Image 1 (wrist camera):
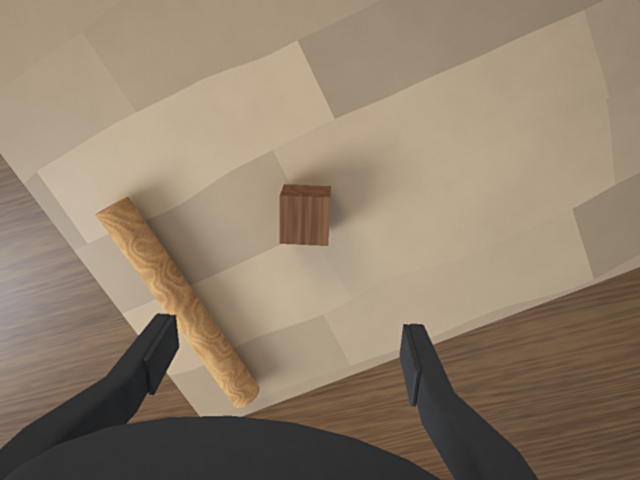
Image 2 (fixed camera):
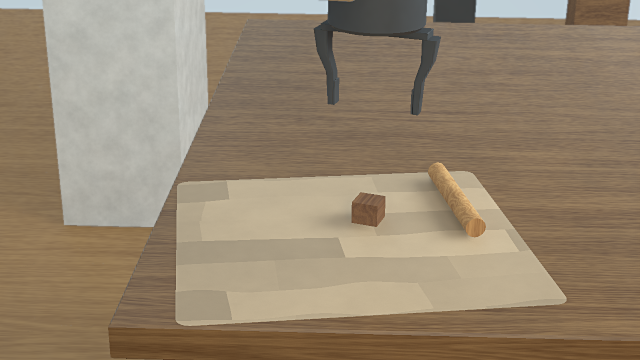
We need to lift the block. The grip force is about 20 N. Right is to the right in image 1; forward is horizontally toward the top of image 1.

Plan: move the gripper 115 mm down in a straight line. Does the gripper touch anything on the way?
Yes
